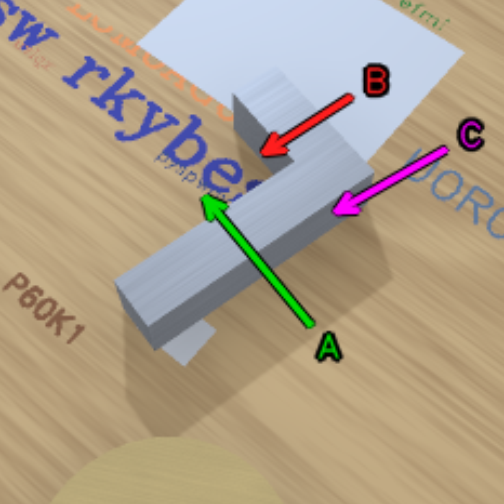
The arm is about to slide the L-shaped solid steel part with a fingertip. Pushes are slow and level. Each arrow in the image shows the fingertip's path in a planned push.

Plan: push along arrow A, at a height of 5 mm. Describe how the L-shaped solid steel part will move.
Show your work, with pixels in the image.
The push goes from (310, 324) to (206, 198).
In the image, it goes mostly up.
The center of mass is at (258, 208). Projected to the push's height, it's at (258, 218).
The push's line passes left of the center of mass.
Pushing up, left of the center of mass, turns it clockwise.
Answer: It slides, and turns clockwise by about 30° (seen from above).
